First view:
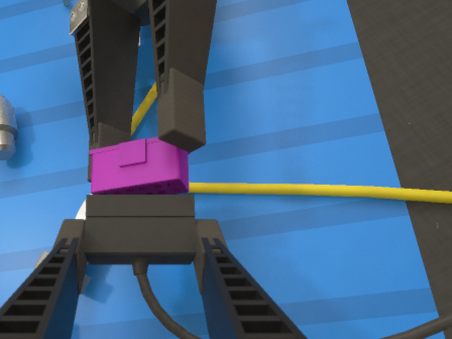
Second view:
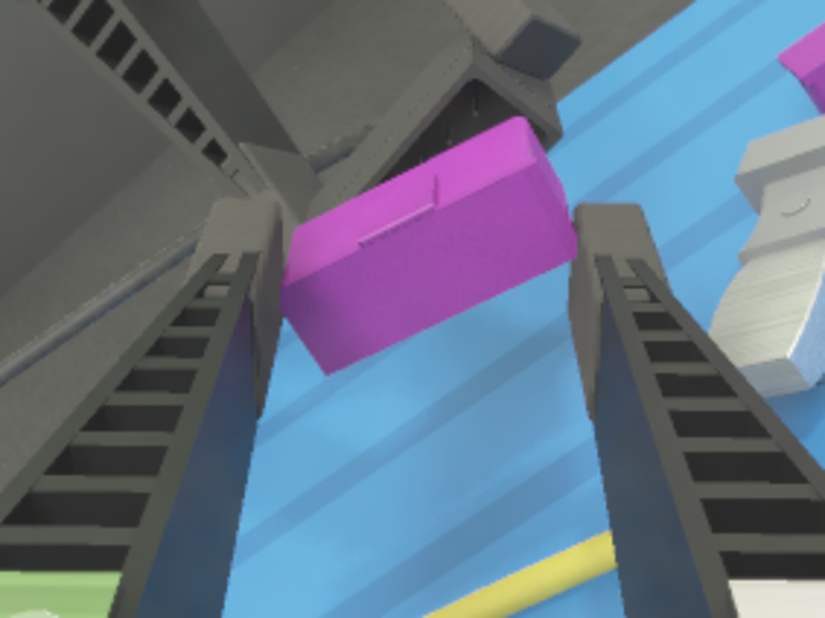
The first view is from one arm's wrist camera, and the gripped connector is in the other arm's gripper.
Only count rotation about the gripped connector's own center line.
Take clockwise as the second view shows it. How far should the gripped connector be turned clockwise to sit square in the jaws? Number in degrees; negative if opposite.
+29
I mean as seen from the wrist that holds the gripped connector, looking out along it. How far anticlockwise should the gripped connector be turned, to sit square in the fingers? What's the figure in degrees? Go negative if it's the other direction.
-29
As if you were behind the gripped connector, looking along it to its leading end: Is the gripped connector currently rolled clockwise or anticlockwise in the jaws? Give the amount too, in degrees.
anticlockwise, 29 degrees
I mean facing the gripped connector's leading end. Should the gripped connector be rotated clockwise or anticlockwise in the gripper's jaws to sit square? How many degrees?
anticlockwise, 29 degrees
